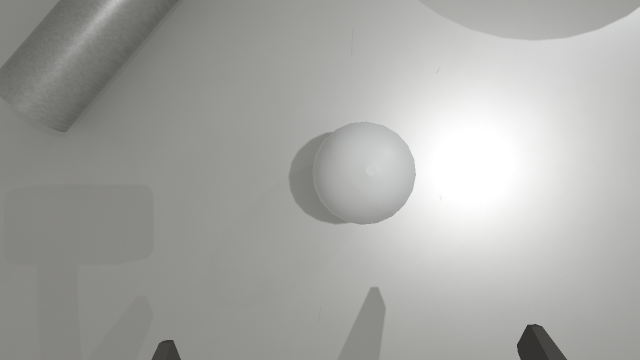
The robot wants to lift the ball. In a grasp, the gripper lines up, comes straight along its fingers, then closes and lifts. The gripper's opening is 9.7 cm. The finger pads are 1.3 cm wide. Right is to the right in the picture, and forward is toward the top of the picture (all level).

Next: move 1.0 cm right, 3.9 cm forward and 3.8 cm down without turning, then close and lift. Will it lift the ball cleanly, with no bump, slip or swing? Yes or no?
No
